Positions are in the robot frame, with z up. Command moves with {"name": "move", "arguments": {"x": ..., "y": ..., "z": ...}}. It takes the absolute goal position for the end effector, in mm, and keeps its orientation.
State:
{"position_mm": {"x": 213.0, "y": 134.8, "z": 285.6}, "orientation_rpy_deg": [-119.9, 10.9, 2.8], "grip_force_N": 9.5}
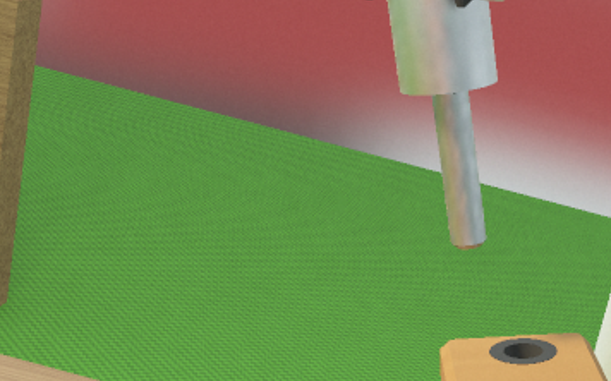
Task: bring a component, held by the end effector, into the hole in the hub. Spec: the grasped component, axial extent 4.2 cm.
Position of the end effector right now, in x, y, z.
{"x": 213.0, "y": 134.8, "z": 285.6}
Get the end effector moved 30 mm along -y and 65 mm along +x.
{"name": "move", "arguments": {"x": 278.0, "y": 104.8, "z": 285.6}}
